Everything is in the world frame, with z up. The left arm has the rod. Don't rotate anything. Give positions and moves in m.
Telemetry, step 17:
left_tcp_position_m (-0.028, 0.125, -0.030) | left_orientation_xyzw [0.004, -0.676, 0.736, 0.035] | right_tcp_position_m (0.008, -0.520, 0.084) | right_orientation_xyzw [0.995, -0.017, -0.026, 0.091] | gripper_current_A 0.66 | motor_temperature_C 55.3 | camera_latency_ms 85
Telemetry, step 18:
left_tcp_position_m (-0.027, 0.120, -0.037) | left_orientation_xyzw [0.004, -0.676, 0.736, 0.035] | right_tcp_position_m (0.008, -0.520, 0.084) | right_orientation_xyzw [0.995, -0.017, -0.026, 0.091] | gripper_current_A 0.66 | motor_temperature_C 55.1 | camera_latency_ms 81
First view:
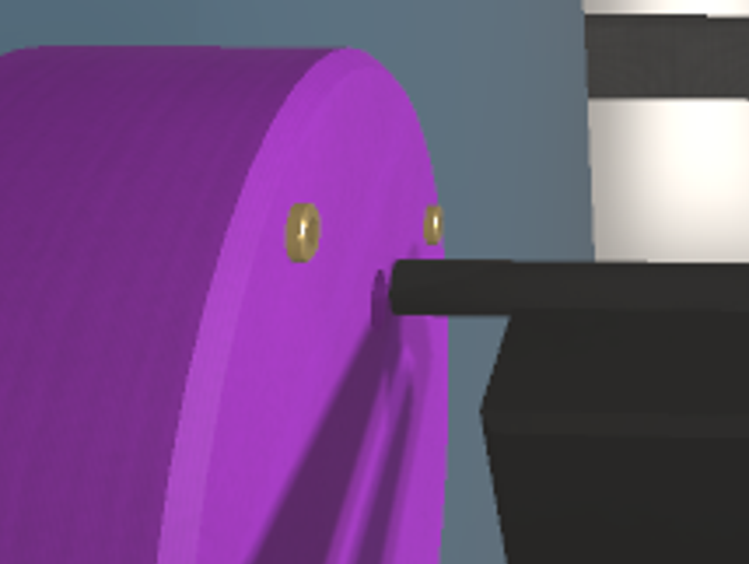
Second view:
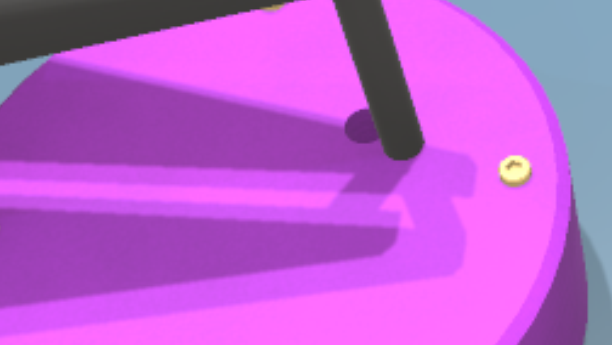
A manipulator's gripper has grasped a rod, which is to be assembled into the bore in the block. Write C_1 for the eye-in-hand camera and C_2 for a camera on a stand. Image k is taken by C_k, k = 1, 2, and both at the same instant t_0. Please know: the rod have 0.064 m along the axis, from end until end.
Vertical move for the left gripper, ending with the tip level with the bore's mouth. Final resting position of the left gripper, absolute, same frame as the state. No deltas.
(-0.027, 0.120, -0.037)

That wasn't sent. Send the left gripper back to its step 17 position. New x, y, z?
(-0.028, 0.125, -0.030)

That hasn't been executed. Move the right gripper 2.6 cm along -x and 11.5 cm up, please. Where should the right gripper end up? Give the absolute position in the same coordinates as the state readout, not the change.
(-0.018, -0.520, 0.199)

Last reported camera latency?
81 ms
